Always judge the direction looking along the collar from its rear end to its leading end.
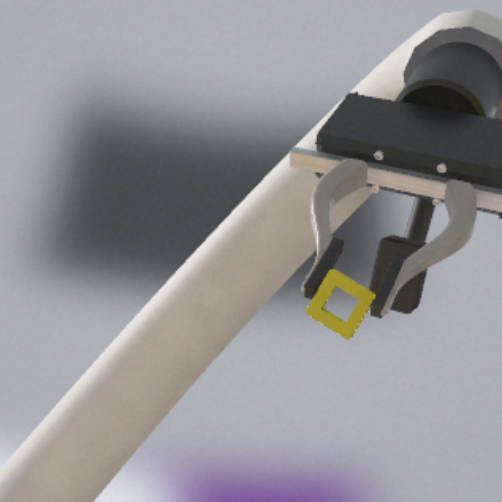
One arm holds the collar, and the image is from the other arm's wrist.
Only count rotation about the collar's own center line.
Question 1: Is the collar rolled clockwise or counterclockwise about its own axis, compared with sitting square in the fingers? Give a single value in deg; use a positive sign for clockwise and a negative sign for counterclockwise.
-17
